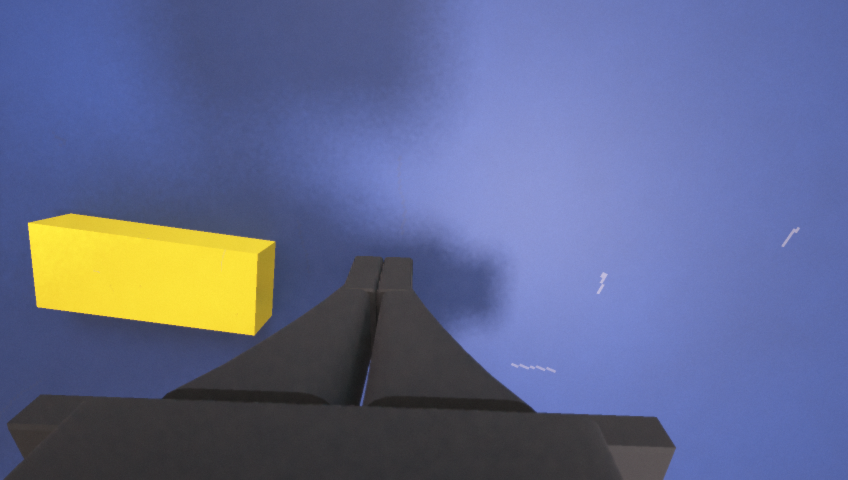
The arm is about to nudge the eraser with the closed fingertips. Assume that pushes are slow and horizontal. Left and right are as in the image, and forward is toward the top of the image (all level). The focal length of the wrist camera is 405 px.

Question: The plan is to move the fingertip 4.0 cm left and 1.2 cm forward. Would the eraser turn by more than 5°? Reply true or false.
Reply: true
